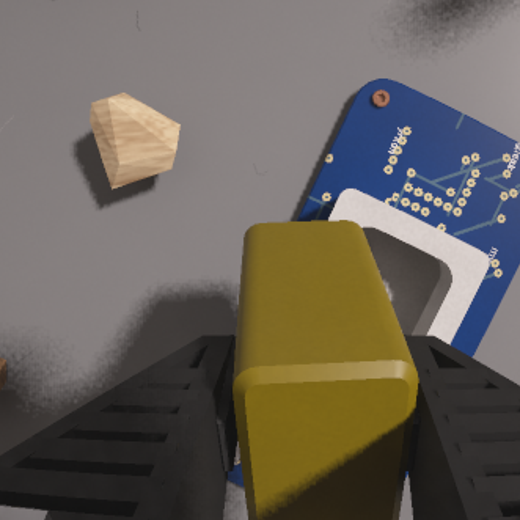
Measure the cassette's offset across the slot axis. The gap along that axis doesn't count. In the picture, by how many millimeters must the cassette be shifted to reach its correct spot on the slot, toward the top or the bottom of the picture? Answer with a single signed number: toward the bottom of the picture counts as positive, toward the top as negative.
+5.8 mm

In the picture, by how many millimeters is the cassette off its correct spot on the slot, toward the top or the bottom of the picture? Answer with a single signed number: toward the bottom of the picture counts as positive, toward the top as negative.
-5.8 mm

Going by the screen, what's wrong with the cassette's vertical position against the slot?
It's high

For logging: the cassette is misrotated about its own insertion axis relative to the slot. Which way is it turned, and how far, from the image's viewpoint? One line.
counterclockwise 25.0 degrees

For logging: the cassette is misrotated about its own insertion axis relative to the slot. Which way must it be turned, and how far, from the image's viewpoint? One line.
clockwise 25.0 degrees

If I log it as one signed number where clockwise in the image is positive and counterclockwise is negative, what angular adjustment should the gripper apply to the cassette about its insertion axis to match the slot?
25.0°

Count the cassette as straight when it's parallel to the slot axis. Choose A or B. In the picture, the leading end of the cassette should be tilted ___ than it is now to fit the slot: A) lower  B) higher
A

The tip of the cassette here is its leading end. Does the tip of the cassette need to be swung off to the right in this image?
Yes.

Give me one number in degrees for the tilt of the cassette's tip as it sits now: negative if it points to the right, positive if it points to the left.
+8.1°

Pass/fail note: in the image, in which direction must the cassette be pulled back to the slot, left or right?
Right

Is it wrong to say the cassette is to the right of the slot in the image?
Yes

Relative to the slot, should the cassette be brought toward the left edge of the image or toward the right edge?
It should be brought toward the right edge.
